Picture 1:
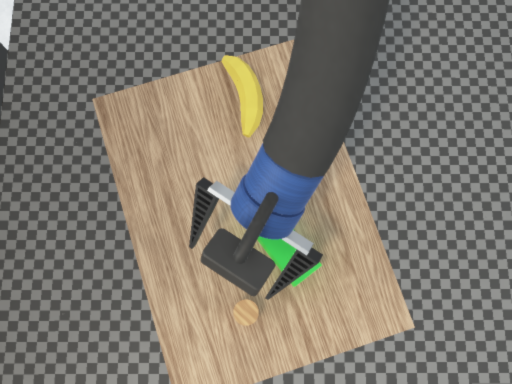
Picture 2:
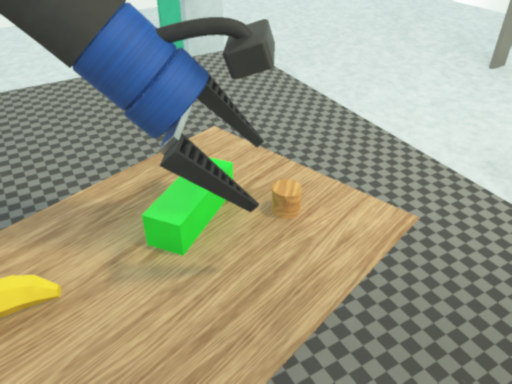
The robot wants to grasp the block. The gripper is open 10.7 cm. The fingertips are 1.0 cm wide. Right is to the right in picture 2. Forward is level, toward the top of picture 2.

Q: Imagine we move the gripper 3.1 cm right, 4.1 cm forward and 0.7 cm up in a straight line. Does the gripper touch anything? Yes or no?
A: No
